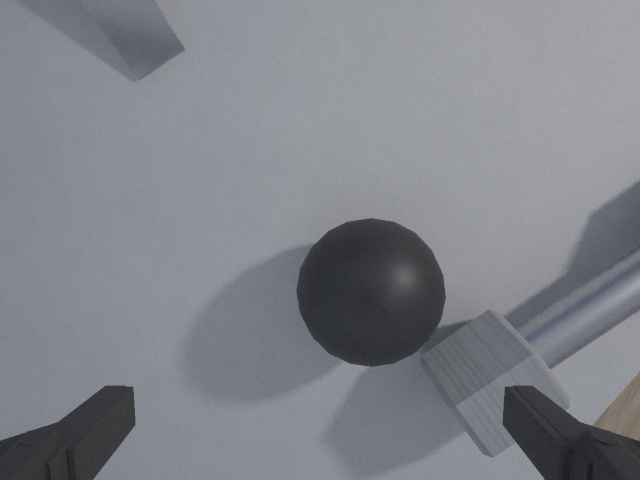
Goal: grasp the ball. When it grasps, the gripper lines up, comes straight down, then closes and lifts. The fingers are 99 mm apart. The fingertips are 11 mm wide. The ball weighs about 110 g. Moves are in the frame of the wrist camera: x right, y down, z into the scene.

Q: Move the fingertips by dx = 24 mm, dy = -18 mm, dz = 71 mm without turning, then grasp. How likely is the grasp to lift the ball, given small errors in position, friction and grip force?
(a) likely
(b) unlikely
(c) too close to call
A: c

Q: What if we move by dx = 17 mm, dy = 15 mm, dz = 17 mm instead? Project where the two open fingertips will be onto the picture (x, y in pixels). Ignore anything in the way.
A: (216, 429) and (534, 429)

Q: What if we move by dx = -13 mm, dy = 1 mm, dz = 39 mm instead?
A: (147, 364) and (419, 364)

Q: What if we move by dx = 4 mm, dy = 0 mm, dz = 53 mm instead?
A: (205, 351) and (453, 351)

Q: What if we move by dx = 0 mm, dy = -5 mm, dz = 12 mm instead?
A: (153, 371) and (484, 371)

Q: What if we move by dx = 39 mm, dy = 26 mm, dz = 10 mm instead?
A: (281, 479) and (618, 479)

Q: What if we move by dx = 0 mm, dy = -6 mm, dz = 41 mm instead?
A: (185, 342) and (453, 343)

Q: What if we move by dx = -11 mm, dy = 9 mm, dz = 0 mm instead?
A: (93, 437) and (460, 437)
